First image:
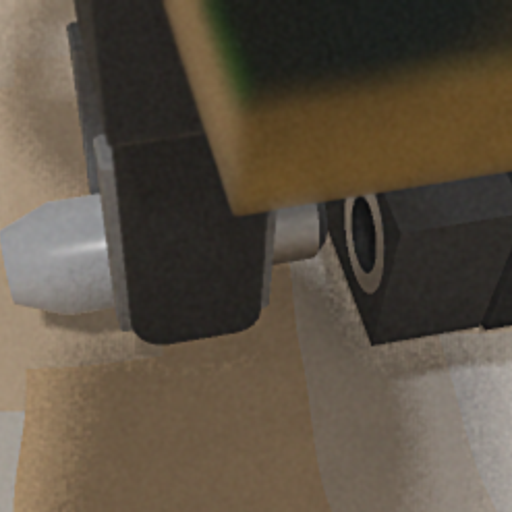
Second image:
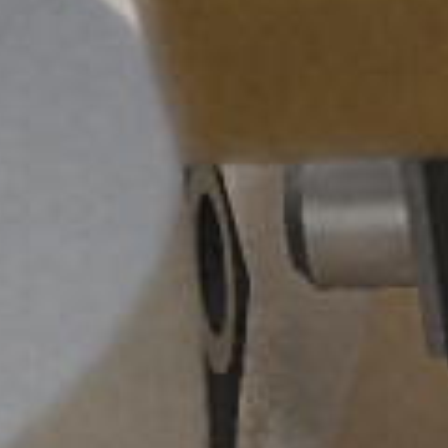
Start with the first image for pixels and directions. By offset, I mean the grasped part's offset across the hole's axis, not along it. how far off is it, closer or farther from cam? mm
closer, 3.4 mm

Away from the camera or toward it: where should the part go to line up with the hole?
Away from it

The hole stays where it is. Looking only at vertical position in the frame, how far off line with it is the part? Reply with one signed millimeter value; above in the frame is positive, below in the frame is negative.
+3.5 mm

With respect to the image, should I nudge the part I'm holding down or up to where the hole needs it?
down
